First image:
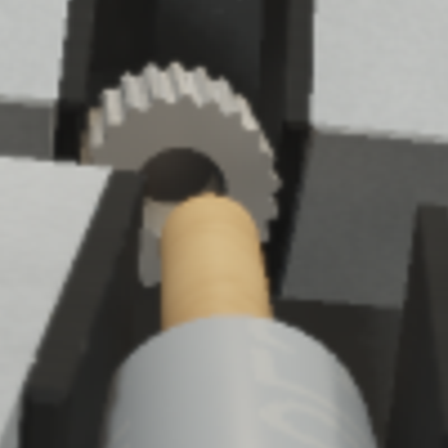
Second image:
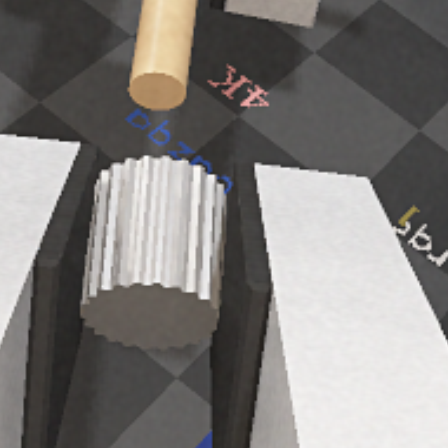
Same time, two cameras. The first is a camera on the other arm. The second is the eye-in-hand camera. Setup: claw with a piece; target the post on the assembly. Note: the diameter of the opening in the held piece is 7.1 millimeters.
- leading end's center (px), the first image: (180, 194)
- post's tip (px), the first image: (209, 243)
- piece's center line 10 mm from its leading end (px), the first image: (173, 168)
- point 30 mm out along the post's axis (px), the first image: (199, 144)
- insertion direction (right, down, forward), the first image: [0.16, 0.34, -0.93]
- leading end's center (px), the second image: (159, 194)
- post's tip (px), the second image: (157, 91)
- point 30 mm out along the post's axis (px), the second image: (129, 309)
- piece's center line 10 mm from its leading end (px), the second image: (153, 272)
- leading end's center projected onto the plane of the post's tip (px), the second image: (171, 95)
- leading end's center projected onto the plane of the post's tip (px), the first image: (183, 246)

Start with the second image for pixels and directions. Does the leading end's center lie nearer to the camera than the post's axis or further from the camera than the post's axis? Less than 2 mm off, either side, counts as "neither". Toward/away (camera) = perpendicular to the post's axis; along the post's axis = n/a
neither

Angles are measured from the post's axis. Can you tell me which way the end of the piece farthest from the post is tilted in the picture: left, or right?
Right

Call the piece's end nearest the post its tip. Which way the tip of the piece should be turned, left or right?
It should be turned to the right.

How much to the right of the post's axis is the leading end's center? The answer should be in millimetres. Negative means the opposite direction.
1.7

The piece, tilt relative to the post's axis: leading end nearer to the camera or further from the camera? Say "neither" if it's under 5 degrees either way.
neither

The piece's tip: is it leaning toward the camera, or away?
toward
